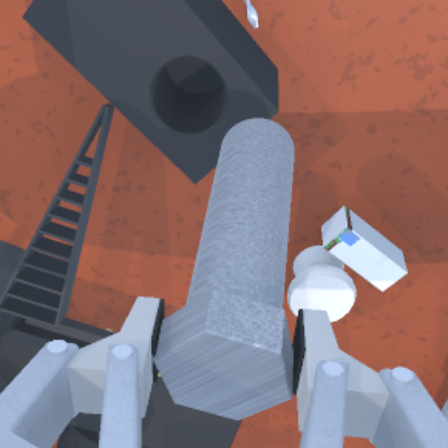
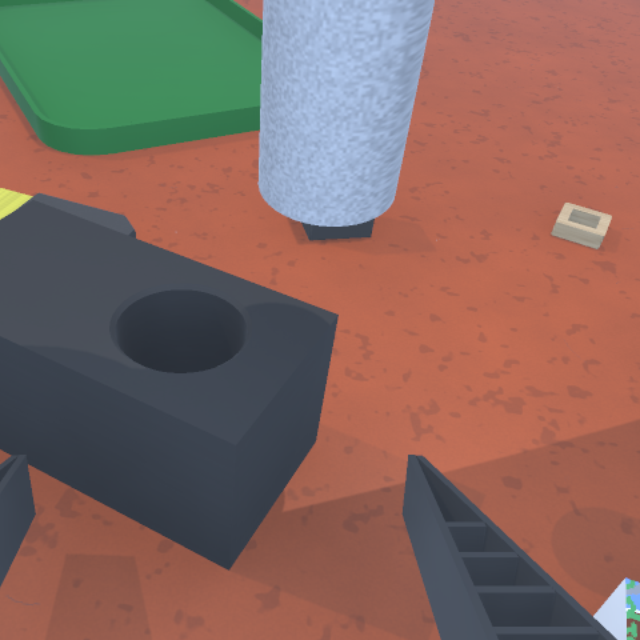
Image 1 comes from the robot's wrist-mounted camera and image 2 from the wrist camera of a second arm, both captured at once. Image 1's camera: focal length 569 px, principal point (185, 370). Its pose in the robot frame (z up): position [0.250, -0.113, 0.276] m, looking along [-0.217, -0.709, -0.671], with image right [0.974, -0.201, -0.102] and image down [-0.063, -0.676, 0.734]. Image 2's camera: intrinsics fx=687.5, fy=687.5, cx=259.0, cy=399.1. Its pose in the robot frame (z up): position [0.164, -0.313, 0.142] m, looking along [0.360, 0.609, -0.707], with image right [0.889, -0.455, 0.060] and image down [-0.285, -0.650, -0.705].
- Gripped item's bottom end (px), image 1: (257, 153)
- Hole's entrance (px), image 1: (188, 98)
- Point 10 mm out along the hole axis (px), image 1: (186, 109)
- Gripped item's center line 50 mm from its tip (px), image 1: (243, 242)
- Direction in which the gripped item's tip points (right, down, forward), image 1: [0.16, -0.78, 0.61]
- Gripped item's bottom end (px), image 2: (326, 185)
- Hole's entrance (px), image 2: (181, 324)
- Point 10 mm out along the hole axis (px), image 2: (180, 288)
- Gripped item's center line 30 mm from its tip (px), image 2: (345, 19)
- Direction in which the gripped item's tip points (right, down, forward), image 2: [-0.03, 0.64, 0.77]
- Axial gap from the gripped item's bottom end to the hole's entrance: 34 mm
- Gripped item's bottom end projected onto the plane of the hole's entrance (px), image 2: (307, 321)
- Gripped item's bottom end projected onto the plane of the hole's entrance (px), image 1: (258, 113)
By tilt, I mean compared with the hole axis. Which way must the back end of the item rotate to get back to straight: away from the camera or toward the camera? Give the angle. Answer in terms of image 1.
Toward the camera, 5°
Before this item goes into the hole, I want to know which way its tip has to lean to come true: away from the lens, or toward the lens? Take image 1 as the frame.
Away from the lens
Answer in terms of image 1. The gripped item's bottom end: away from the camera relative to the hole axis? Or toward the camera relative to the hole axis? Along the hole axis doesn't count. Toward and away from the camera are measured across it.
Away
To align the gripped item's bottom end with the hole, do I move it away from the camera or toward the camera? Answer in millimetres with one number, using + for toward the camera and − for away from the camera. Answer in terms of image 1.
2
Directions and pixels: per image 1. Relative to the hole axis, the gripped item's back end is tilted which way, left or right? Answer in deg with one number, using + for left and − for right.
3
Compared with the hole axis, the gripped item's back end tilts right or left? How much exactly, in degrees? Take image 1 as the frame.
Left, 3°
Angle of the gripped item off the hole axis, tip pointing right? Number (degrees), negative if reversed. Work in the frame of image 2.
2
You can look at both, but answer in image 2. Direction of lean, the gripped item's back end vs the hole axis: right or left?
Left
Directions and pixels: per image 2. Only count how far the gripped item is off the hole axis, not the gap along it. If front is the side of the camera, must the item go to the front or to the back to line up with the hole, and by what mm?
To the front, 4 mm.
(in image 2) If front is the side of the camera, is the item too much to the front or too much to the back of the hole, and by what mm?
Too much to the back, 4 mm.
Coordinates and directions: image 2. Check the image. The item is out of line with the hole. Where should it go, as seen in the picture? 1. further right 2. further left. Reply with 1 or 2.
2
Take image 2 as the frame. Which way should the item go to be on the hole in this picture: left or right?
left
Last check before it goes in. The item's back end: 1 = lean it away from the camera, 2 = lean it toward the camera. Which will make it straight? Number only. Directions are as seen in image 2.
1
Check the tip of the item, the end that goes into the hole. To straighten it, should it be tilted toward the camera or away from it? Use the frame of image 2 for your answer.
Toward the camera
